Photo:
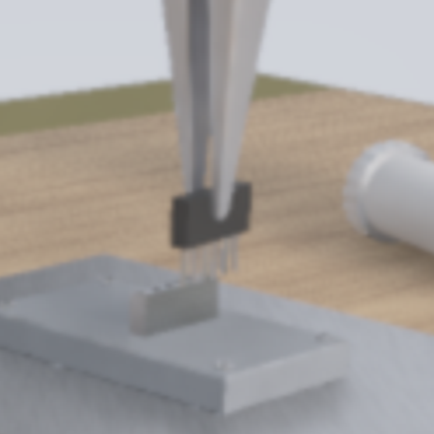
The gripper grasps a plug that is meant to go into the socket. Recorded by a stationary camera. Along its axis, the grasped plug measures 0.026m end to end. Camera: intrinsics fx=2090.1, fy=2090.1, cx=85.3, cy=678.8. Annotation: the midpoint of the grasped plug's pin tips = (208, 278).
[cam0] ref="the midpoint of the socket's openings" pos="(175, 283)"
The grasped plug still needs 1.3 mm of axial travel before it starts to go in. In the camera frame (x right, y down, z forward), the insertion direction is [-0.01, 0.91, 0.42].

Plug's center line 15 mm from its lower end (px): (210, 226)
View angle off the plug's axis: 75.8 degrees
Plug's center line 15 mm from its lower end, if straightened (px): (210, 226)
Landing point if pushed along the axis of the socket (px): (208, 283)
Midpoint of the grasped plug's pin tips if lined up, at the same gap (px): (175, 279)
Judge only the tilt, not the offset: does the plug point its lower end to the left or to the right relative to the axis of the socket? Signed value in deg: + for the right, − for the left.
-0.1
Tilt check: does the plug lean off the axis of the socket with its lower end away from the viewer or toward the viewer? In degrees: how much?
0.1 degrees away
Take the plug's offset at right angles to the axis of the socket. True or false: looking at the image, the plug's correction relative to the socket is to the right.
False
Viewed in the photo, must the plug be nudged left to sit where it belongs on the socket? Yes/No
Yes
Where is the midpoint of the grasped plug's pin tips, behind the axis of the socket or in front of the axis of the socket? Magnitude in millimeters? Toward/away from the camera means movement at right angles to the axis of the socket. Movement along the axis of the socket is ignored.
Unclear from this view: somewhere between 7.0 mm in front and 10.0 mm behind. A closer look or another angle would help.
